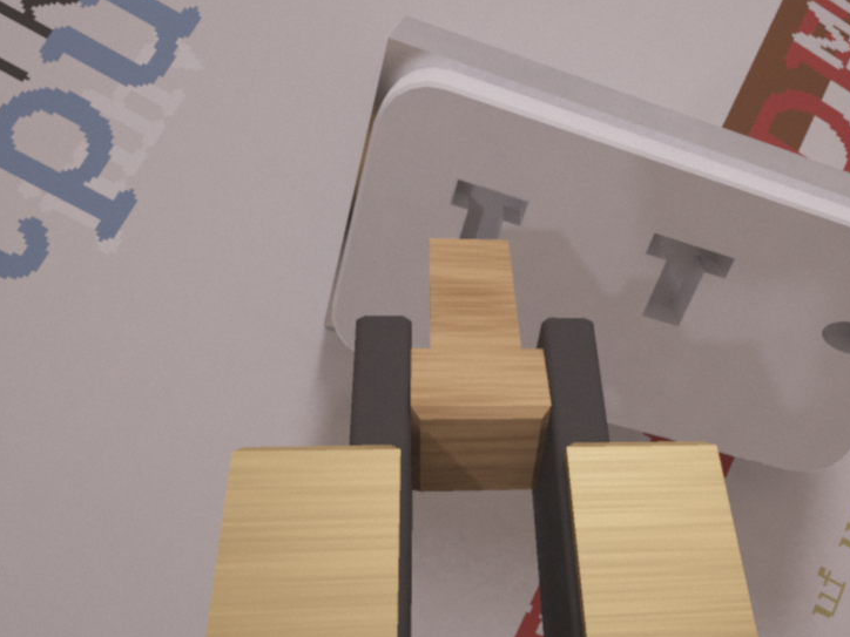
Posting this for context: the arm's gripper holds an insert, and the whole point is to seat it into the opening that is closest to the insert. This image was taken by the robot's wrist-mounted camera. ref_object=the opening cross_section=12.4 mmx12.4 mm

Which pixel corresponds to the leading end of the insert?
(467, 270)

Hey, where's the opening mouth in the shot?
(483, 224)

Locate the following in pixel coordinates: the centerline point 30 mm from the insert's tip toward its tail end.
(477, 429)

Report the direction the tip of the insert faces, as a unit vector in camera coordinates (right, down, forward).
[-0.10, -0.72, 0.69]

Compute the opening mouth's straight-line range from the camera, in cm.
14.0 cm

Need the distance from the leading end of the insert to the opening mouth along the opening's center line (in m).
0.0245 m

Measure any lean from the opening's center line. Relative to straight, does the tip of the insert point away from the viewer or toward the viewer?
toward

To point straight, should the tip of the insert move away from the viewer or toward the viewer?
away

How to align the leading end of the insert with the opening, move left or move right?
Right

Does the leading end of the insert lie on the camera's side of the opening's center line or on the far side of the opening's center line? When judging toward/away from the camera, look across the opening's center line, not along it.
Camera's side

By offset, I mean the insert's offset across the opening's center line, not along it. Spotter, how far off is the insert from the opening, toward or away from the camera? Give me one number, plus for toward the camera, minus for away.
+2.2 mm

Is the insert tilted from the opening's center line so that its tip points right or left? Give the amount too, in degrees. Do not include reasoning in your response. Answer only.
Left, 5.6°

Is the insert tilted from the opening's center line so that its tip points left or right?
Left

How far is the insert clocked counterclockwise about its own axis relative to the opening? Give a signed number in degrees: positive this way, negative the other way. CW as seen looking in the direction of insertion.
13.8

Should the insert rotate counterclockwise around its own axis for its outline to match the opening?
No

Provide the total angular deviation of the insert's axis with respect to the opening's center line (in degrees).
15.3°
